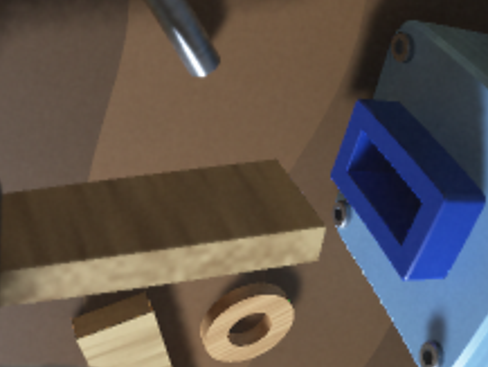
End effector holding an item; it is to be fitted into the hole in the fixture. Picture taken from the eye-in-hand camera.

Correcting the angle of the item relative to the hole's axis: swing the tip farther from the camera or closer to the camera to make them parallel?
farther

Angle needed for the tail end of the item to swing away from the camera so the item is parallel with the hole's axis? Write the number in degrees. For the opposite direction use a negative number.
-6

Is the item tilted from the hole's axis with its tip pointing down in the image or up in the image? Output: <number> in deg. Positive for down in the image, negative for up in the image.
-6

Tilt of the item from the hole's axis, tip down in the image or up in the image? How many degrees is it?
up, 6 deg

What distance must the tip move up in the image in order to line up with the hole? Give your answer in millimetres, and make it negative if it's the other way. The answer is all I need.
3.5

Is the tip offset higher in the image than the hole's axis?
no

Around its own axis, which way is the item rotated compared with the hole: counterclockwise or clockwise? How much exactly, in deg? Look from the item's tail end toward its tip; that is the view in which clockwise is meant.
counterclockwise, 3 deg

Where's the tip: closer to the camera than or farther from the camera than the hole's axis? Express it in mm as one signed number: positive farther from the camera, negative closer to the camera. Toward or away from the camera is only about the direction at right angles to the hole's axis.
-4.1

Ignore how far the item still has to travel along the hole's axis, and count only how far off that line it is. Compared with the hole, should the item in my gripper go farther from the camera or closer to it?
It should go farther from the camera.

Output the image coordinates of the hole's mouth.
(381, 185)

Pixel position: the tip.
(297, 207)

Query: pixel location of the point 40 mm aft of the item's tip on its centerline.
(38, 242)

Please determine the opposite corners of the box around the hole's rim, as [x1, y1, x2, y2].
[346, 131, 421, 244]

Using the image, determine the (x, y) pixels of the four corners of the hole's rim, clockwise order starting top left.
(361, 131), (421, 202), (401, 244), (346, 171)

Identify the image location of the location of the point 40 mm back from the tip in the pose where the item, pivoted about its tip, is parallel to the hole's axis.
(40, 211)

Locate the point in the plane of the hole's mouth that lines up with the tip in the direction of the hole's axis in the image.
(396, 207)

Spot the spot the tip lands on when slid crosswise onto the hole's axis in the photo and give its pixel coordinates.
(283, 184)

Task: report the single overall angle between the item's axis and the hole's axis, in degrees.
8 deg
